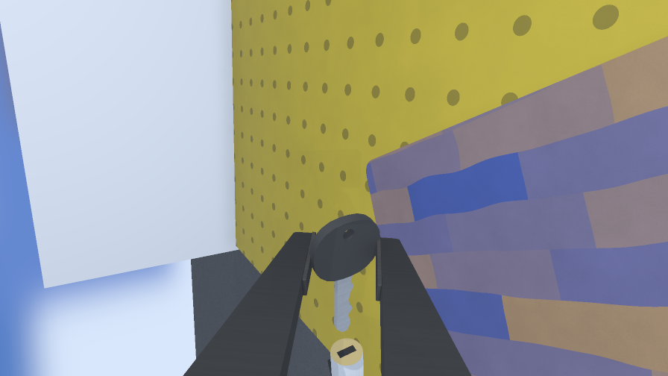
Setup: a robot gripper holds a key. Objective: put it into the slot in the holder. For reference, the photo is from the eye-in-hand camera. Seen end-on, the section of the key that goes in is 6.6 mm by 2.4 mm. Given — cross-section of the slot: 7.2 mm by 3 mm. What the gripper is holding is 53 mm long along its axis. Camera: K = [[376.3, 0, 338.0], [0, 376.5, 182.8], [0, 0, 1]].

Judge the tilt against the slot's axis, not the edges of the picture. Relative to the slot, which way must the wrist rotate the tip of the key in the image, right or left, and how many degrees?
Right, 2 degrees
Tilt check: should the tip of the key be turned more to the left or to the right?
right
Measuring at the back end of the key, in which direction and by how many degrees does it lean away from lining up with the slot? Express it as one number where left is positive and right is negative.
-2°
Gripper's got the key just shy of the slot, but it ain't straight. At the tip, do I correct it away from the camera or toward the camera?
Toward
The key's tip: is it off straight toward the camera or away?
Away, by 8°.
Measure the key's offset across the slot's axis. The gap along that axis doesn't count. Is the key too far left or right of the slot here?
left
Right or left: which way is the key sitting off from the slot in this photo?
left
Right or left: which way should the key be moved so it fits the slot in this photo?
right
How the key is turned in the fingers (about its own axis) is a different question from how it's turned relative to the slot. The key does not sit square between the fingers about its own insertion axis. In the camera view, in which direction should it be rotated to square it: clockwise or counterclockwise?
Clockwise
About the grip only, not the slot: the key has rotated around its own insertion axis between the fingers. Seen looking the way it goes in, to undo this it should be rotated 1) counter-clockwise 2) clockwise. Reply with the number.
2
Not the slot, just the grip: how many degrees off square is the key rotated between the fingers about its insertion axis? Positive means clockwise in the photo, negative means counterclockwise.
-31°
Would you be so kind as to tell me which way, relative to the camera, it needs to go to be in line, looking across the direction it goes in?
Toward the camera
